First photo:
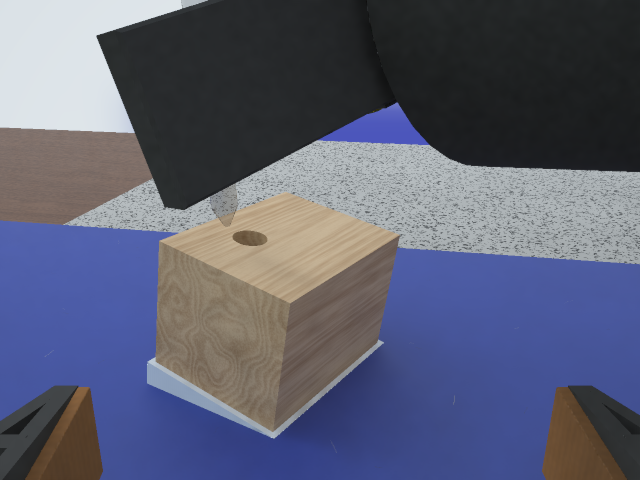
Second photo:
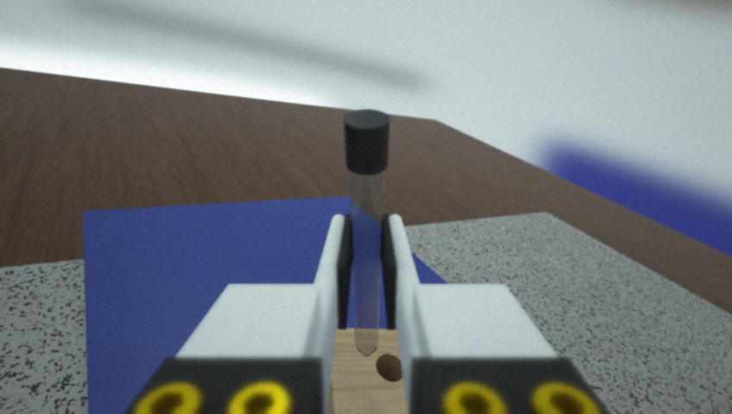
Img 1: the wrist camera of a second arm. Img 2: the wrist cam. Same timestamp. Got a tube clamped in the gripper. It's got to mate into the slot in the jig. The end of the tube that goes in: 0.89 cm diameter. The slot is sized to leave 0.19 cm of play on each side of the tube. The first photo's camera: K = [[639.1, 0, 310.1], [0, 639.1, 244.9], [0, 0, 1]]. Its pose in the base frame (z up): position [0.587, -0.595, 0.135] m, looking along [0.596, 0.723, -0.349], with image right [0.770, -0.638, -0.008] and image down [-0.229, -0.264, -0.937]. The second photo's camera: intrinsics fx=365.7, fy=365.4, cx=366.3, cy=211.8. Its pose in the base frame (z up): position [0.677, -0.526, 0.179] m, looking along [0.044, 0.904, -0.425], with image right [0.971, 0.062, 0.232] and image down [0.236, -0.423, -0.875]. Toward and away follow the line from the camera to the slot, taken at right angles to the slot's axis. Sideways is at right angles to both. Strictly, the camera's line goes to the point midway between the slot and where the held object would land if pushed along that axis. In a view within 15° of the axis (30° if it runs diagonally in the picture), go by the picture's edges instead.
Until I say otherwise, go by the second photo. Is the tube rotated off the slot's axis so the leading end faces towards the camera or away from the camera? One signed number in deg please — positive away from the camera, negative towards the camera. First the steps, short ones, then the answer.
Leading end at (366, 354)
50 mm back along its center line: (366, 269)
If it were straight, that would be at (407, 267)
The difference has a component of 16.7 px towards the camera
At about 2.07 px/mm, that's 16.7 / 2.07 = 8.1 mm
Its tail end leans asin(8.1 / 50) = 9° that way, so its leading end points away from the camera
Final answer: +9
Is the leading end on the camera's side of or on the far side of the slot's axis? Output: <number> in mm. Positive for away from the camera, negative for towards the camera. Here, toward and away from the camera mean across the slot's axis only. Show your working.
The second photo: leading end at (366, 354), slot at (390, 367)
The first photo: leading end at (227, 224), slot at (250, 238)
Let g be the gap along the axis, d the offset away from the second photo's camera, and s the offset to the right in the second photo
s ≈ -10.9 mm
In the second photo it looks -0.9 mm out along the axis: 0.59 g + 0.8 d + 0.04 s = -0.9
In the first photo it looks 3.7 mm out along the axis: 0.9 g + 0.41 d + 0.13 s = 3.7
Solving: g = 9.0 mm, d = -7.2 mm
Final answer: -7.2
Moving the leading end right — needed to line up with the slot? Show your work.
Leading end at (366, 354), slot at (390, 367)
Gap along the axis ≈ 8.9 mm
Pushed straight in, it lands at (361, 366)
Its miss has a component of 26.4 px left
Scale that way ≈ 2.43 px/mm
Offset = 26.4 / 2.43 = 10.9 mm
Final answer: Yes
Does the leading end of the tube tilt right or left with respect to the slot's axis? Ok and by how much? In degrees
Right, 12°
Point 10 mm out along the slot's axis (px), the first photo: (252, 212)
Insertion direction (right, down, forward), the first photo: [-0.13, 0.89, 0.43]
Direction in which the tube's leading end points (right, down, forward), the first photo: [0.02, 0.78, 0.63]
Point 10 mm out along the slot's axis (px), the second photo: (397, 354)
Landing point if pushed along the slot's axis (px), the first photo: (225, 248)
